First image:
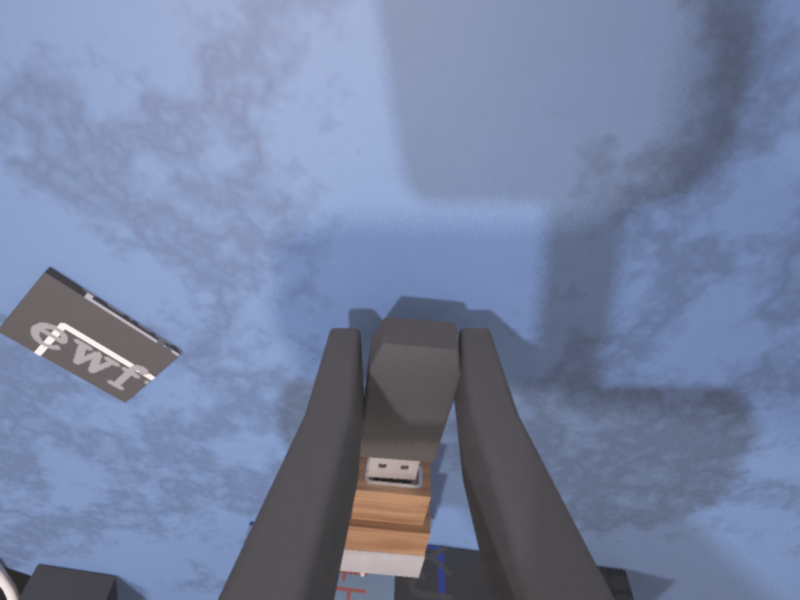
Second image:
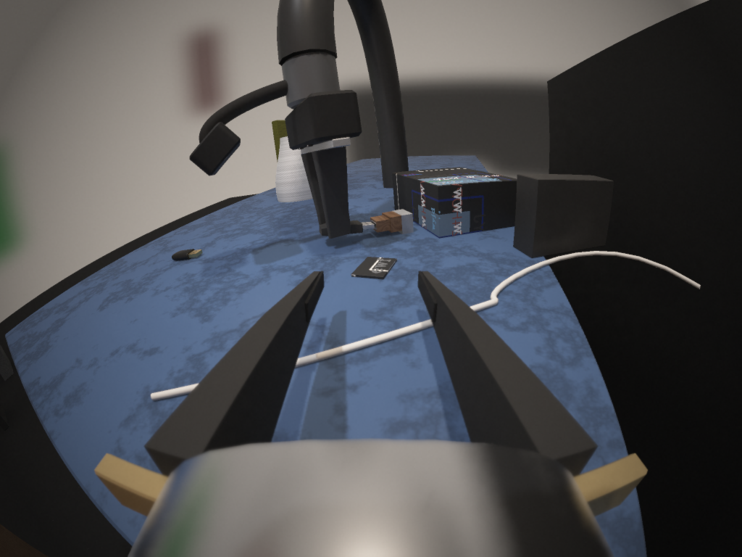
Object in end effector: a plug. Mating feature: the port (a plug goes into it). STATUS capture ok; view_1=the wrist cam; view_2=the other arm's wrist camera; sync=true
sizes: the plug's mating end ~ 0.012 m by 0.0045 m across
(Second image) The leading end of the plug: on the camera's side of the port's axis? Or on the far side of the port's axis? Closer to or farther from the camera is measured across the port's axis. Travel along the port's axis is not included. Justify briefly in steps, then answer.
The second image: tip at (372, 225), port at (373, 224)
The first image: tip at (391, 470), port at (393, 474)
Let g be the gap along the axis, d the offset away from the second image's camera, and s the offset downward in the second image
s ≈ 0.2 mm
In the second image it looks 1.3 mm out along the axis: 0.96 g + 0.29 d = 1.3
In the first image it looks -0.9 mm across the axis (right is positive): 0.91 d - 0.41 s = -0.9
Solving: g = 1.6 mm, d = -0.9 mm
Final answer: Camera's side

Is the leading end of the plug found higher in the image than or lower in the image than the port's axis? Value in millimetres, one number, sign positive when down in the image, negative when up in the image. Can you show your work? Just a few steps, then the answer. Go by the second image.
Tip at (372, 225), port at (373, 224)
Gap along the axis ≈ 1.6 mm
Pushed straight in, it lands at (374, 224)
Its miss has a component of 0.2 px down in the image
Scale that way ≈ 1.05 px/mm
Offset = 0.2 / 1.05 = 0.2 mm
Final answer: 0.2

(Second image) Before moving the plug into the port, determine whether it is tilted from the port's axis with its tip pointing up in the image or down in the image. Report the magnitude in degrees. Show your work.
Tip at (372, 225)
30 mm back along its center line: (341, 228)
If it were straight, that would be at (341, 230)
The difference has a component of 2.9 px up in the image
At about 1.08 px/mm, that's 2.9 / 1.08 = 2.7 mm
Its tail end leans asin(2.7 / 30) = 5° that way, so its tip points down in the image
Final answer: Down, 5 degrees

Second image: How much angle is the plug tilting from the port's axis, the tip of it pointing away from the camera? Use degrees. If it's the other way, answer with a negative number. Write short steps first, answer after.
If it were straight, the plug would be seen about 74° from end-on
It's seen about 72° from end-on
Its tail end leans 74 - 72 = 2° towards the camera, so its tip points away from the camera
Final answer: 2

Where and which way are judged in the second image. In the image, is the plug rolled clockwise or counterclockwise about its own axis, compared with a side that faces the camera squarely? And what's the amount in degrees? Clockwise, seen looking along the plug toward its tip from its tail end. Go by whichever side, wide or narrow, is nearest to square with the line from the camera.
Hard to tell from this view: probably between 41 degrees clockwise and 3 degrees clockwise. I'd look again from closer, or from another side.
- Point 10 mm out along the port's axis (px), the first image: (398, 449)
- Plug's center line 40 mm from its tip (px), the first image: (413, 367)
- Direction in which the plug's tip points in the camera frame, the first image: [-0.12, 0.72, 0.69]
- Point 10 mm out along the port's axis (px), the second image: (363, 226)
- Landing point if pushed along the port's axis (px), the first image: (390, 473)
